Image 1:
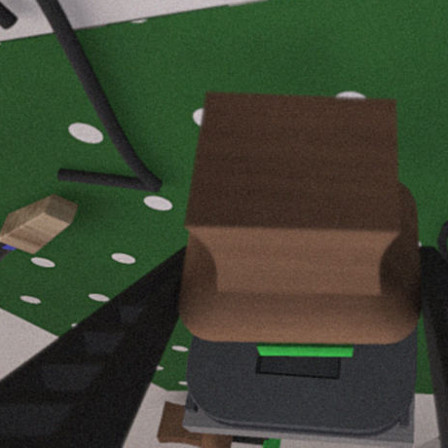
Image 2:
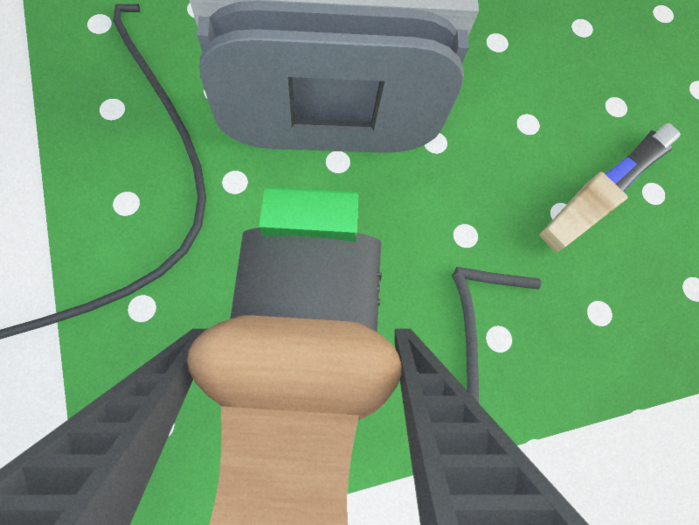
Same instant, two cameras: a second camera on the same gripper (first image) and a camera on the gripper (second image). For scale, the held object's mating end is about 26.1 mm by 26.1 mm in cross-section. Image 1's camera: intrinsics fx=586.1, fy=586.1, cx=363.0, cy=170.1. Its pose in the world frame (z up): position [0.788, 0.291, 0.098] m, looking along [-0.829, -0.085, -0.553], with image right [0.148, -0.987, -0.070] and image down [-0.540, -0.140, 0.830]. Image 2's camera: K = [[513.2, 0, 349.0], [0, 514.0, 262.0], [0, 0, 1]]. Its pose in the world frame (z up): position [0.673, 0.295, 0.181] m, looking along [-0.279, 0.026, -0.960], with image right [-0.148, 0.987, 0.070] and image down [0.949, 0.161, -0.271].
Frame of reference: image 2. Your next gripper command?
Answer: Tilt the held object's tail end 4 degrees right and 4 degrees farther from the camera, pivoting on its leading end. Roll it 4 degrees clockwise, as seen from its tail end. Move the held object 6 mm right and 6 mm farther from the camera. Then slide it straight in.
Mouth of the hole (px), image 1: (302, 334)
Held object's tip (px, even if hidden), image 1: (308, 312)
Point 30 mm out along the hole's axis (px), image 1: (294, 304)
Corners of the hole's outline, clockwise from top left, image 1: (270, 295), (343, 300), (336, 376), (258, 370)
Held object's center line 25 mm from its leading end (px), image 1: (306, 286)
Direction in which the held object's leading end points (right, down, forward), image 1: [-0.06, 0.48, 0.87]
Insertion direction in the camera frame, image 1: [0.00, 0.55, 0.83]
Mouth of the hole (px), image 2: (334, 106)
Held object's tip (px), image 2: (314, 209)
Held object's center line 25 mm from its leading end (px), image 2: (306, 288)
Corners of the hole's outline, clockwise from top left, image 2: (291, 79), (381, 83), (371, 129), (294, 126)
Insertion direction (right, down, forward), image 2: [0.00, -0.96, 0.27]
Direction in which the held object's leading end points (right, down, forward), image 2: [0.06, -0.94, 0.35]
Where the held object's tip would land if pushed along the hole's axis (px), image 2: (316, 96)
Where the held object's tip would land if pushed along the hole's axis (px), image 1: (317, 350)
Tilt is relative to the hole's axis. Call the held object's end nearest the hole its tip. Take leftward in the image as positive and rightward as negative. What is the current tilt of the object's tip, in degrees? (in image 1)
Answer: 2°
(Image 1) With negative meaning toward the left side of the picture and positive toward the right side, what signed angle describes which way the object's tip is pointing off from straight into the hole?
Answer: -2°
